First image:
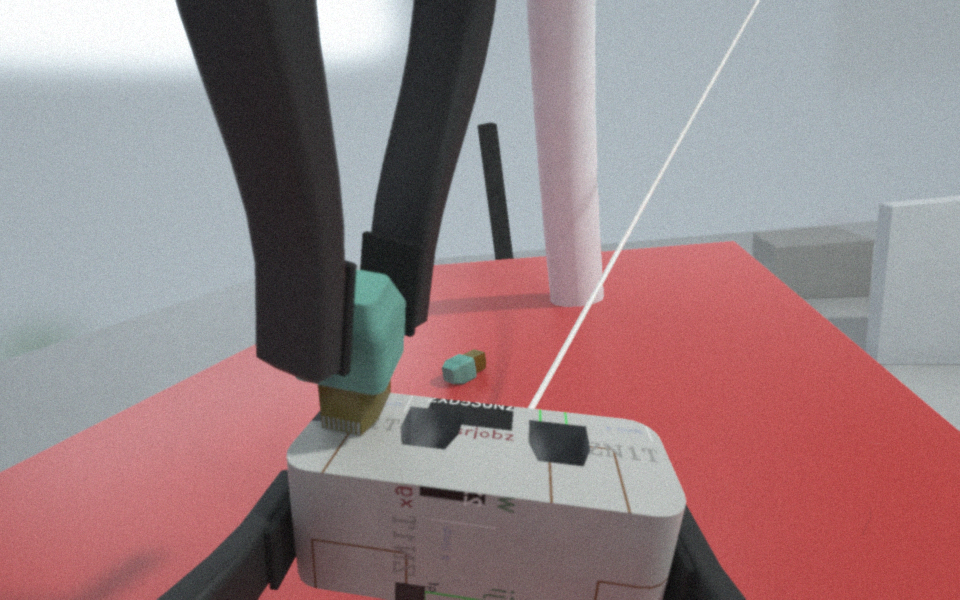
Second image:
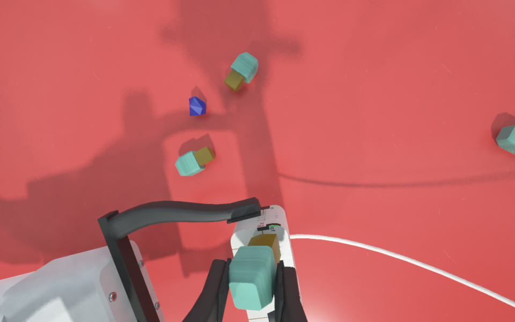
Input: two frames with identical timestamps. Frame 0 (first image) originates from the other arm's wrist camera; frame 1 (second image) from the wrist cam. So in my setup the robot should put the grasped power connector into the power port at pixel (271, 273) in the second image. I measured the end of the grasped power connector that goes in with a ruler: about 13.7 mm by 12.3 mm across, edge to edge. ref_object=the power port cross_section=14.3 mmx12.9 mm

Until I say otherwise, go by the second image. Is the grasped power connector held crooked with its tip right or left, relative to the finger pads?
Right
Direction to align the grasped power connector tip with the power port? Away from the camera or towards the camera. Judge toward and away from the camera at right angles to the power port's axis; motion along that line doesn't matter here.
Away
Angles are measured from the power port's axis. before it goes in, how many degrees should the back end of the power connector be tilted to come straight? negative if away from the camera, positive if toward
+8.5°
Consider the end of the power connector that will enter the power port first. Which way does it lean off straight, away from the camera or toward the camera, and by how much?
Toward the camera, 8.5°
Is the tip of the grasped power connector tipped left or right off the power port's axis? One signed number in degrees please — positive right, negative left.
12.1
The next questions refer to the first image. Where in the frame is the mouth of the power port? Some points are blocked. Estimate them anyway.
(430, 426)
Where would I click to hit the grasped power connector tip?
(354, 408)
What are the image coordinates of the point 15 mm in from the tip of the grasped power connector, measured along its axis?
(351, 357)
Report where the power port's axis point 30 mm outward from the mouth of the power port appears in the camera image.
(433, 297)
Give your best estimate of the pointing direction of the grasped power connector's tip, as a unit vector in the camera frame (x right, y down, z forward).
[-0.12, 0.84, 0.53]
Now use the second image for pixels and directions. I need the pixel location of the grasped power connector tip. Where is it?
(266, 244)
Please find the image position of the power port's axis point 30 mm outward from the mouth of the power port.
(271, 319)
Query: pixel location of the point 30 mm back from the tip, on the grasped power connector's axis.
(247, 291)
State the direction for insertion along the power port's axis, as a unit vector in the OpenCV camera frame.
[0.07, -0.17, 0.98]
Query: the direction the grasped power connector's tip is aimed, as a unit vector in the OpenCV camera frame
[0.28, -0.29, 0.91]
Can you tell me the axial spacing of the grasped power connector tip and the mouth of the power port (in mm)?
2 mm
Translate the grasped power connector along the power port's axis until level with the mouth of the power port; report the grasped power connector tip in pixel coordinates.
(266, 242)
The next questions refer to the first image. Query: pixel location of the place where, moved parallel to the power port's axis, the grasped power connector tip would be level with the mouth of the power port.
(354, 417)
